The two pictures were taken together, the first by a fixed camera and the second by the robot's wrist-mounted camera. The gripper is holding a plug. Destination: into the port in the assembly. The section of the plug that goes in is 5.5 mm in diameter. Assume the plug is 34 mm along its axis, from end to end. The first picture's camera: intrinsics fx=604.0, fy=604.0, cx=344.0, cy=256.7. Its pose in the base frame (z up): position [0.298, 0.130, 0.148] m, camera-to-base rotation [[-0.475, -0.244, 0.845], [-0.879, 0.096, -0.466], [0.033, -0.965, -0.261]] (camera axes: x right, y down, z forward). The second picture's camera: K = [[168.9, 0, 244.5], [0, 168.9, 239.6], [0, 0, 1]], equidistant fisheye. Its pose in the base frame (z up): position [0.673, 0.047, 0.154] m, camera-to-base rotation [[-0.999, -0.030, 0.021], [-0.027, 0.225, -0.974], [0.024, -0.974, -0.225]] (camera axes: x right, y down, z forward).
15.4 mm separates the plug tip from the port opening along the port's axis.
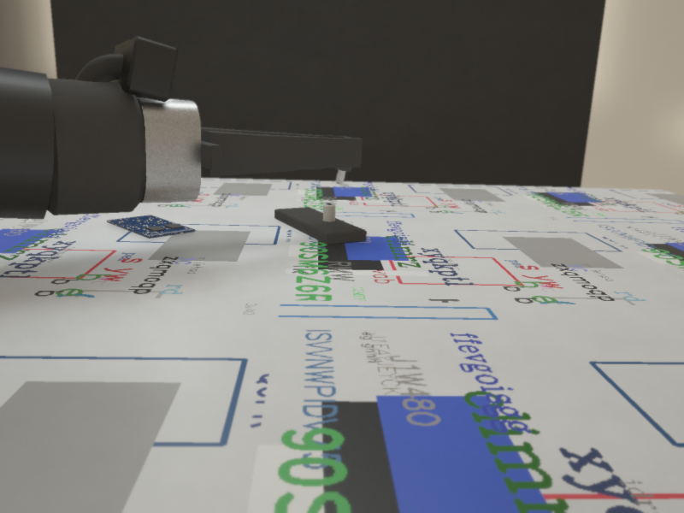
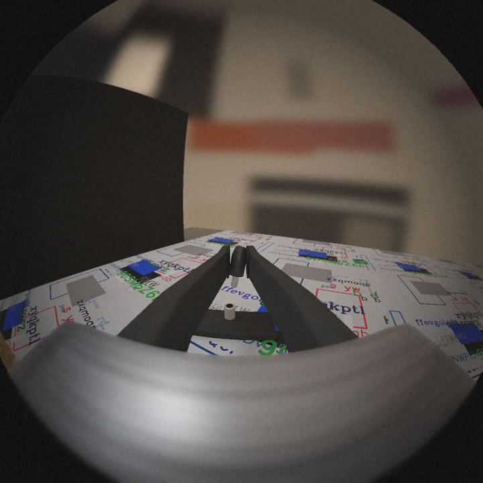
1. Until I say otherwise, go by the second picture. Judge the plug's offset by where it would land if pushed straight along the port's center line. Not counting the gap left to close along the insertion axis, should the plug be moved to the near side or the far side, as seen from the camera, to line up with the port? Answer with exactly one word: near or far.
near
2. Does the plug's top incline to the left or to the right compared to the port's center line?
Right
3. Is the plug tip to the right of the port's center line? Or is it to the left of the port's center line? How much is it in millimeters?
3.8 mm right
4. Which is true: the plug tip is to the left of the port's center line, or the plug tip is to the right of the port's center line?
Right
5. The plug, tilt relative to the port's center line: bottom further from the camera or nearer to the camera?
Nearer
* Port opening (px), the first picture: [329, 204]
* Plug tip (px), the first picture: [338, 183]
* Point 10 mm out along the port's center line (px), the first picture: [329, 190]
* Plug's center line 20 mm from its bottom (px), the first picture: [345, 156]
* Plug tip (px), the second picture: [233, 287]
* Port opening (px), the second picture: [229, 305]
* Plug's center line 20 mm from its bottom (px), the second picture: [237, 263]
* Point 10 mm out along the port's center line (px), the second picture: [229, 295]
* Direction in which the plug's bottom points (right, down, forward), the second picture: [-0.17, 0.98, 0.09]
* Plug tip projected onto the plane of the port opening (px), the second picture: [234, 302]
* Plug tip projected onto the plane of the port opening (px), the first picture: [338, 204]
